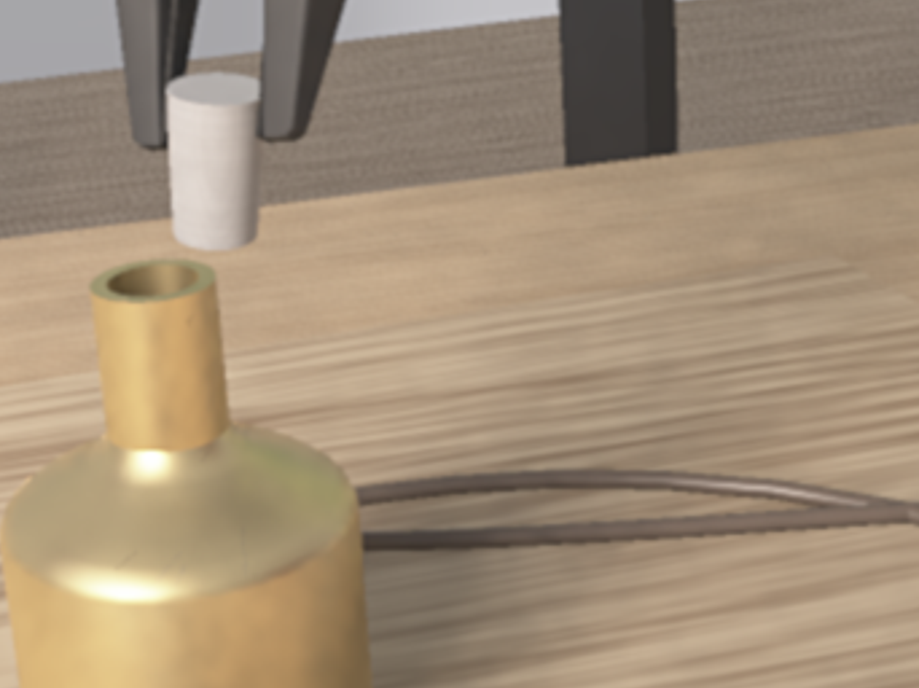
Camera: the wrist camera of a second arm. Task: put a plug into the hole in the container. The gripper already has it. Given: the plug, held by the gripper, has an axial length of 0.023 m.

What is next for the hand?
Tilt the plug's tail end 6° left and 5° away from the camera, pivoting on its tip. Move the plug 10.2 mm left and 1.8 mm toward the camera. Then slide it straight in.

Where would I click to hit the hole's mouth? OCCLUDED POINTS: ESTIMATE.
[152, 280]

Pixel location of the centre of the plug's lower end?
[215, 233]

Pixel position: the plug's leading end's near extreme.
[217, 250]

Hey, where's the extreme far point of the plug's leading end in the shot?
[213, 217]

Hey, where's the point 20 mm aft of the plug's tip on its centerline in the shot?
[217, 108]

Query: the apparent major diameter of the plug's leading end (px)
83 px

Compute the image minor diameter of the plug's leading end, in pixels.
33 px

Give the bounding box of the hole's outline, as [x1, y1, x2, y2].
[106, 264, 199, 297]

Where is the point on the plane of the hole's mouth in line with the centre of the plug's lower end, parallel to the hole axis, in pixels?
[219, 269]

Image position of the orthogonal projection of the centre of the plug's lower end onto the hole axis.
[148, 244]
